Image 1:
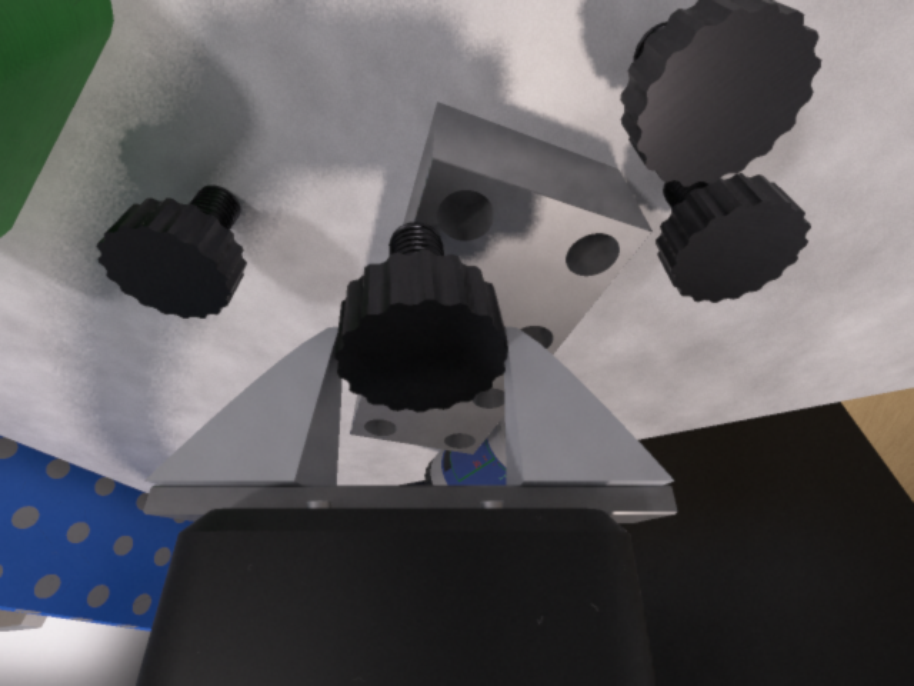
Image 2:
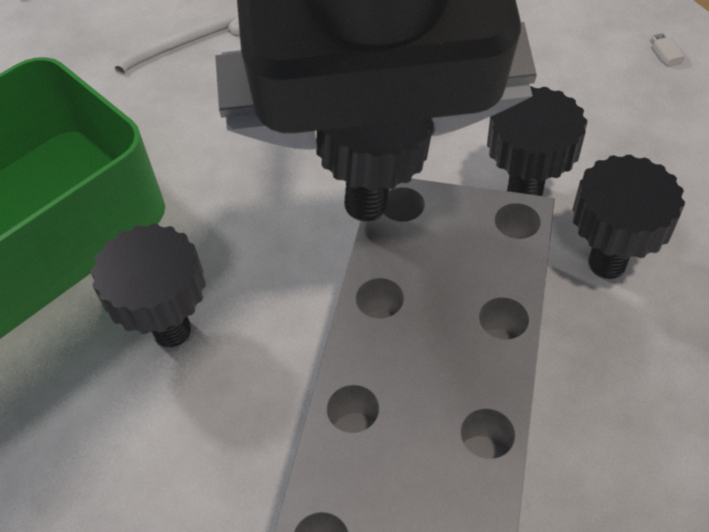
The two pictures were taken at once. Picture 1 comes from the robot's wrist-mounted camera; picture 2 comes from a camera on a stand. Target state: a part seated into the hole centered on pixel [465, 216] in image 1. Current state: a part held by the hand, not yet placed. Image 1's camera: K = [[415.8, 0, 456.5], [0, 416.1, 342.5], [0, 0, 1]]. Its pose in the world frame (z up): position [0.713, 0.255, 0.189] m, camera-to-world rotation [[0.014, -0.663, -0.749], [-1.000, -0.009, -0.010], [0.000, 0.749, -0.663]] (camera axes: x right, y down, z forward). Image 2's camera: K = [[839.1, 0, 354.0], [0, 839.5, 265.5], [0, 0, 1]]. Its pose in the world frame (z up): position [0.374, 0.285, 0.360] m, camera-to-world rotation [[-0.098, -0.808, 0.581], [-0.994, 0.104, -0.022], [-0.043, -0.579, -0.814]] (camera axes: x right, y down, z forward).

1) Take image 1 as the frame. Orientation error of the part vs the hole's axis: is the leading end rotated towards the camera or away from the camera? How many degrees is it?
Away, 1°
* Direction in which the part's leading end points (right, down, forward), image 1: [-0.11, -0.74, 0.67]
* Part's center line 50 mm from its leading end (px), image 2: [374, 127]
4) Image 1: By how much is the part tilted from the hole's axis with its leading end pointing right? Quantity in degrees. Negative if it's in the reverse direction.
-6
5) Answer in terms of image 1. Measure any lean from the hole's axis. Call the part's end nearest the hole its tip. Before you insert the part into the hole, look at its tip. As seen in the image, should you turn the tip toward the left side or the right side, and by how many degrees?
The right side, 6 degrees
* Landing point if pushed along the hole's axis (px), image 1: [417, 230]
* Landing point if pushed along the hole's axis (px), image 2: [365, 218]
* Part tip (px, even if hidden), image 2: [365, 206]
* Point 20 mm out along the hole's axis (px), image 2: [402, 176]
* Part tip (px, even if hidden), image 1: [415, 244]
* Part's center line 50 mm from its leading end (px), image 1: [423, 344]
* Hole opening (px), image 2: [402, 204]
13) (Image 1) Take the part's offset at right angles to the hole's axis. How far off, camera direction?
7.2 mm too far from the camera.
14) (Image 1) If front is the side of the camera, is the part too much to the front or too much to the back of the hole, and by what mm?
Too much to the back, 7.2 mm.
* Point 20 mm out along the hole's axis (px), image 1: [466, 249]
